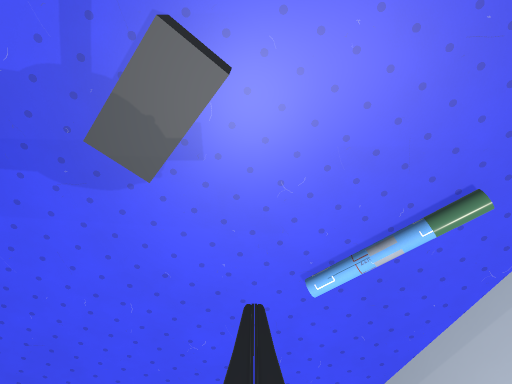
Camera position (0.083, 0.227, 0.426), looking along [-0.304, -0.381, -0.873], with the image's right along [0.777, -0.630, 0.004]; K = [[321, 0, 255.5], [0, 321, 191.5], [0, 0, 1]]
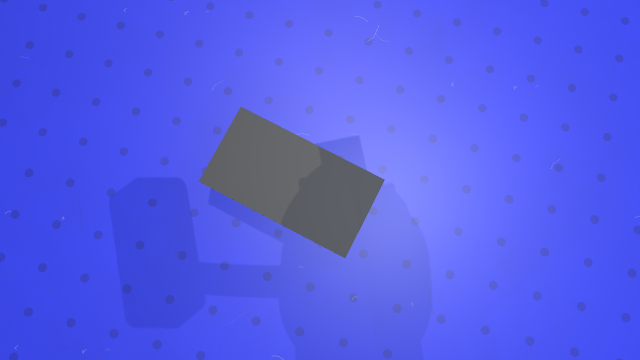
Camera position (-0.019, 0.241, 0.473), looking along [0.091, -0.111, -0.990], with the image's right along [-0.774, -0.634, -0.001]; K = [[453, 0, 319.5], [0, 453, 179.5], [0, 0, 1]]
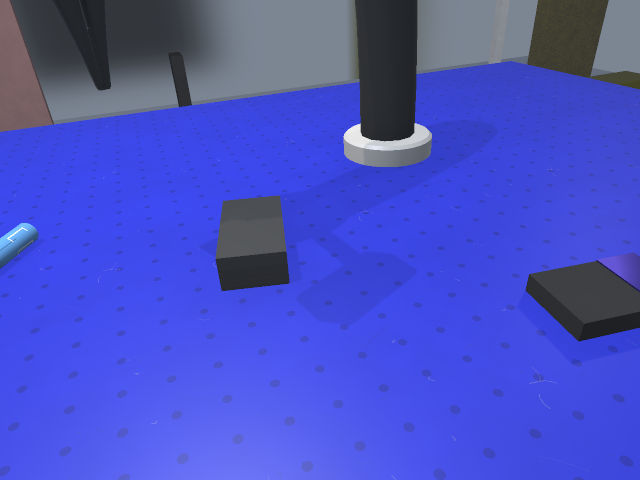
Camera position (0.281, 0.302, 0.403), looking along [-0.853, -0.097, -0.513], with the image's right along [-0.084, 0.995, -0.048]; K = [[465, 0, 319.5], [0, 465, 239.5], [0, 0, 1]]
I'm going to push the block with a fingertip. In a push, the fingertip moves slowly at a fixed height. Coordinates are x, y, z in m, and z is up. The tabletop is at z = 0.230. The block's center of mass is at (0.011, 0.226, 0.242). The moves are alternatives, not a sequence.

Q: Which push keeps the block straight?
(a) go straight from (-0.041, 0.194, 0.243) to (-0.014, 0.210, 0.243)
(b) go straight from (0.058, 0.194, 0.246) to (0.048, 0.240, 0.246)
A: (a)

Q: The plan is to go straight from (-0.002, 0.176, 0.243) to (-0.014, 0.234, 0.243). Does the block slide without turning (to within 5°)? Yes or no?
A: No

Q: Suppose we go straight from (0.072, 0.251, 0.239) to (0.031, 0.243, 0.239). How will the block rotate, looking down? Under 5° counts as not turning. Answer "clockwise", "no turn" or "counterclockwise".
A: counterclockwise

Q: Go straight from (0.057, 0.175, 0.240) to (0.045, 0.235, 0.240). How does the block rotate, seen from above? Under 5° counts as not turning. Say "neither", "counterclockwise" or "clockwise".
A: counterclockwise
